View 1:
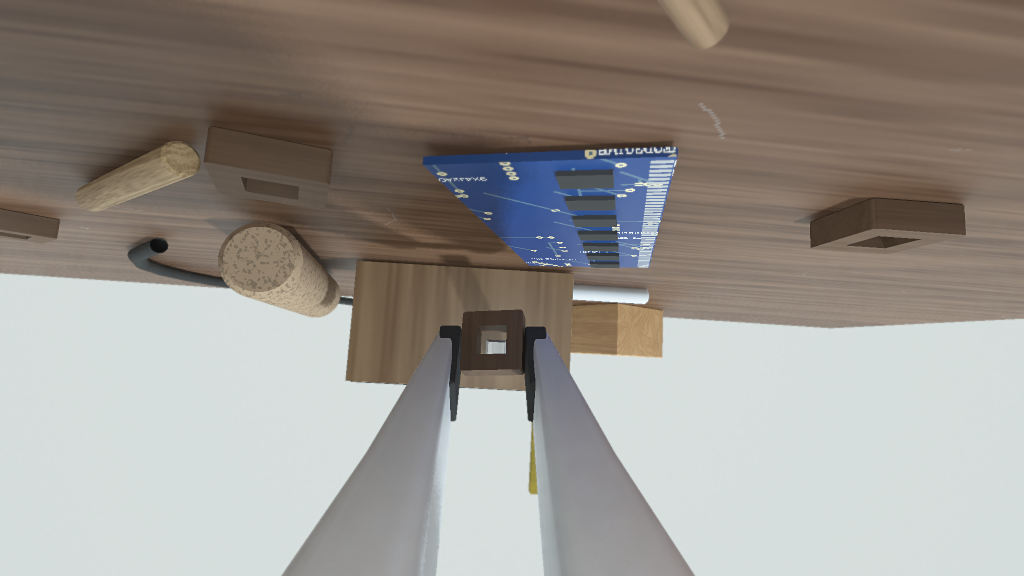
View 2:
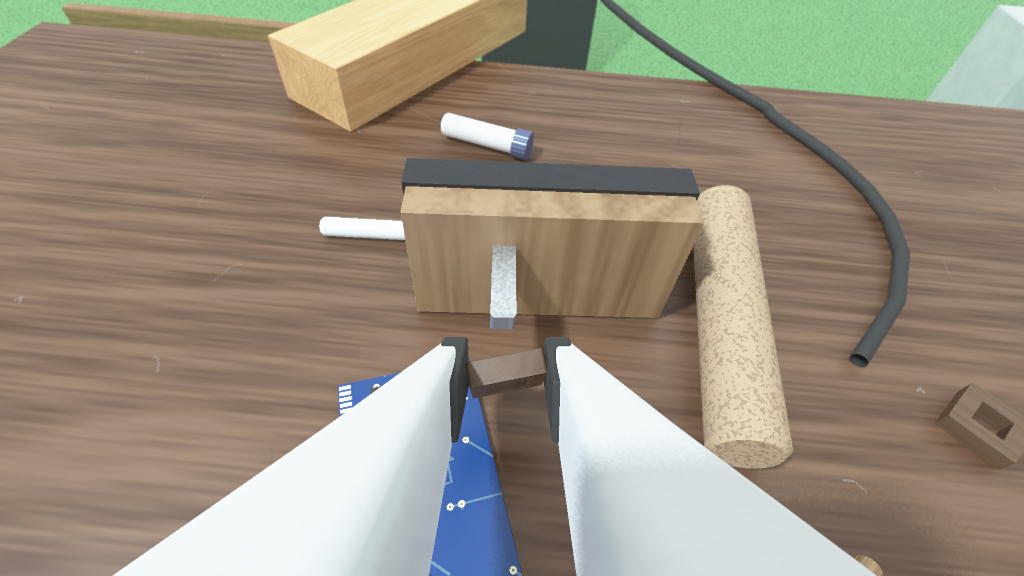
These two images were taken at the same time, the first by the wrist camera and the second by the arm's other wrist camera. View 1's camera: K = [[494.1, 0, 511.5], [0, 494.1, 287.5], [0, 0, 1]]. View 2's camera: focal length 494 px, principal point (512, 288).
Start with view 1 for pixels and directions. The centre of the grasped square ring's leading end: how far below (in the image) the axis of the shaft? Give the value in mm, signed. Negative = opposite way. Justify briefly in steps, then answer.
Leading end at (495, 346), shaft at (495, 350)
Gap along the axis ≈ 11.8 mm
Pushed straight on, it lands at (495, 346)
Its miss has a component of 3.8 px toward the top of the picture
Scale that way ≈ 2.9 px/mm
Offset = 3.8 / 2.9 = 1.3 mm
So: -1.3

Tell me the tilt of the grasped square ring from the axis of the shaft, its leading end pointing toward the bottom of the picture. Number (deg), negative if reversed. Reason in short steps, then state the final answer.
Leading end at (495, 346)
10 mm back along its center line: (489, 335)
If it were straight, that would be at (495, 346)
The difference has a component of 10.7 px toward the top of the picture
At about 3.3 px/mm, that's 10.7 / 3.3 = 3.2 mm
Its tail end leans asin(3.2 / 10) = 19° that way, so its leading end points toward the bottom of the picture
So: 19

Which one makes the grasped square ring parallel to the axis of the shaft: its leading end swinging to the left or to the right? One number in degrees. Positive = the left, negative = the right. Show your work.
Leading end at (495, 346)
10 mm back along its center line: (489, 335)
If it were straight, that would be at (495, 346)
The difference has a component of 6.4 px to the left
At about 3.28 px/mm, that's 6.4 / 3.28 = 2.0 mm
Its tail end leans asin(2.0 / 10) = 12° that way, so its leading end points to the right
So: 12
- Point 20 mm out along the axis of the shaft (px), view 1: (496, 350)
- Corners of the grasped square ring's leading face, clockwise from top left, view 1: (467, 319), (525, 317), (524, 375), (463, 376)
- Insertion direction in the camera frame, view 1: [-0.04, 0.12, 0.99]
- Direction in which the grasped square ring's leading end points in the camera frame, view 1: [0.16, 0.44, 0.88]
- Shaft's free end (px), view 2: (502, 323)
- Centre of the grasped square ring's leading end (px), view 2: (503, 362)
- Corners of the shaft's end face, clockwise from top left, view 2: (493, 317), (513, 317), (512, 329), (492, 328)
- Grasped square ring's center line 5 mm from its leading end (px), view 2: (507, 381)
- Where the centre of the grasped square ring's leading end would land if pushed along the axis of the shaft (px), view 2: (504, 325)
